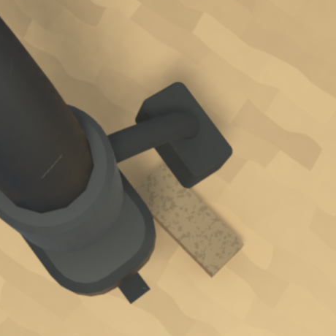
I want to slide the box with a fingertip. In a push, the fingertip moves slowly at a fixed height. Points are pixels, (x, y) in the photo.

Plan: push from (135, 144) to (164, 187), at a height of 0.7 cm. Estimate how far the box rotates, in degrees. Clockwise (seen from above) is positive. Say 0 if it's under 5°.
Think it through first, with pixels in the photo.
In the photo, it goes mostly down.
The center of mass is at (187, 220).
The push's line passes through the center of mass.
Pushing down, through the center of mass, slides it with almost no turn.
Answer: 0
